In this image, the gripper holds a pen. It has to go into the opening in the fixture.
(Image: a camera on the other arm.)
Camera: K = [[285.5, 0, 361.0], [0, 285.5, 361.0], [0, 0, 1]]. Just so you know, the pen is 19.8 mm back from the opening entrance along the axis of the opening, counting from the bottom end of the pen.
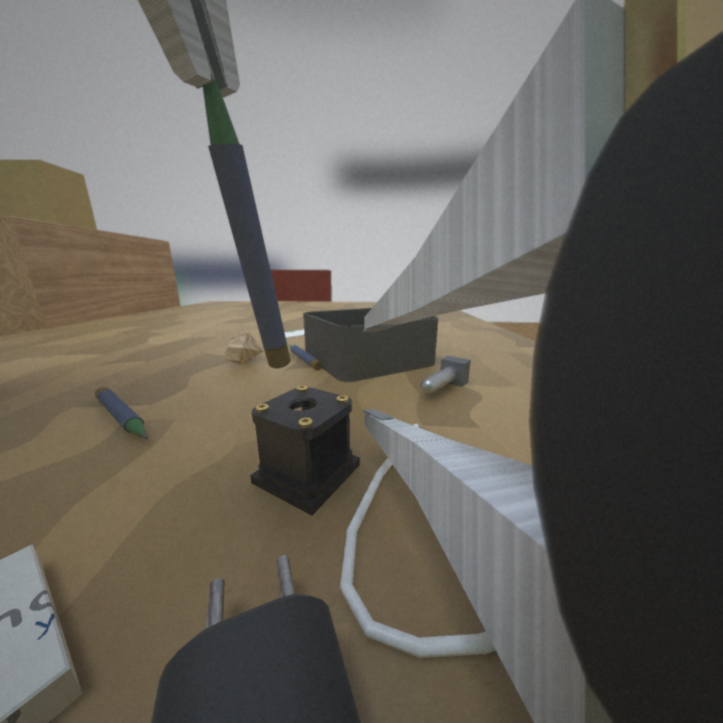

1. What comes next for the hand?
Tilt the pen's rear end 7° to the right and 13° further from the camera, pivoting on its lower end. Move the pen 9.4 mm to the right and 6.1 mm nearer to the camera. Then guide it straight in.
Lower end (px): [279, 363]
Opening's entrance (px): [302, 403]
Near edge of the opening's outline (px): [303, 409]
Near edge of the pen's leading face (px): [280, 368]
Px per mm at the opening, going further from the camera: 0.9
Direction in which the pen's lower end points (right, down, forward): [0.06, 0.85, 0.52]
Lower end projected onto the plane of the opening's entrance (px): [283, 400]
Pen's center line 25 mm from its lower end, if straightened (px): [275, 311]
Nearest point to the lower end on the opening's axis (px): [300, 365]
